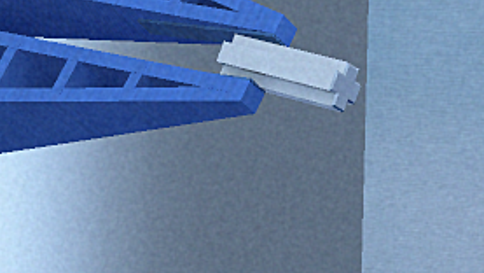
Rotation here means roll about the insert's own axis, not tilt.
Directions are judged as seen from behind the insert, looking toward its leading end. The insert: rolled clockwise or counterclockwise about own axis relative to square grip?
Clockwise

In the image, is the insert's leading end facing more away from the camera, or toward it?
Toward
